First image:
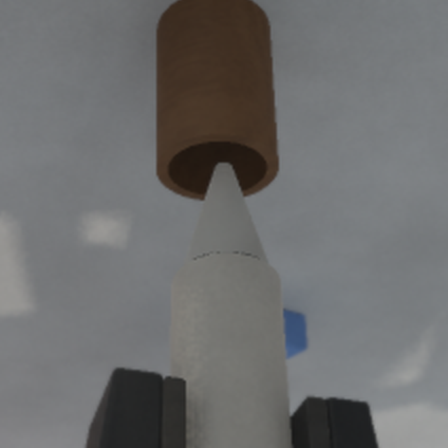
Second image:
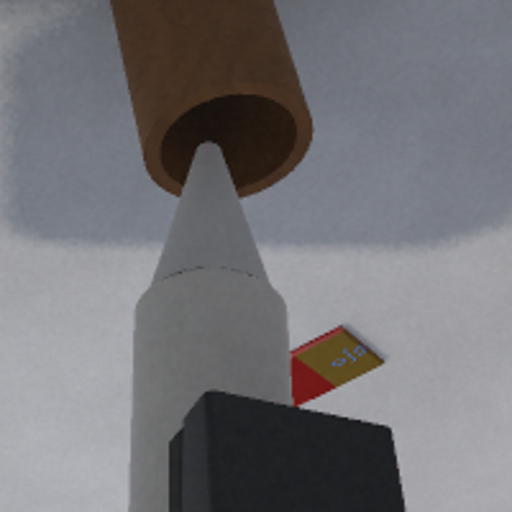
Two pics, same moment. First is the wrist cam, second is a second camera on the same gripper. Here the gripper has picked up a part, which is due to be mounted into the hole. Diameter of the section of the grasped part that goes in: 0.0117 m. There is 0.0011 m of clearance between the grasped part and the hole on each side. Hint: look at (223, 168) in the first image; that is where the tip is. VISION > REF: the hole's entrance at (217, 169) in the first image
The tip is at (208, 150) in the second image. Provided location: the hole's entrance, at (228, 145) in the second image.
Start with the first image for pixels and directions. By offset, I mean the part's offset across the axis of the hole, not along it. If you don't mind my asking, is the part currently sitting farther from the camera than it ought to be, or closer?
closer

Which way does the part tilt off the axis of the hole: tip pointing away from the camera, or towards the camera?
away
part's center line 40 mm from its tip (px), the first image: (229, 436)
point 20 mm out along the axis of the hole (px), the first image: (221, 300)
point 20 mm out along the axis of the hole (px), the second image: (272, 307)
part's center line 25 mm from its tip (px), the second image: (211, 366)
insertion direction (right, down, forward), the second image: [-0.18, -0.80, 0.57]
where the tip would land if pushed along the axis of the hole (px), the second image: (206, 141)
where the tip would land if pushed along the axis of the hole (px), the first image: (223, 160)

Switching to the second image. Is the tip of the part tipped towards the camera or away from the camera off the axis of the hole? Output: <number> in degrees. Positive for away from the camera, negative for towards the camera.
+2

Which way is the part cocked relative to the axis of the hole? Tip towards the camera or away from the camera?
away
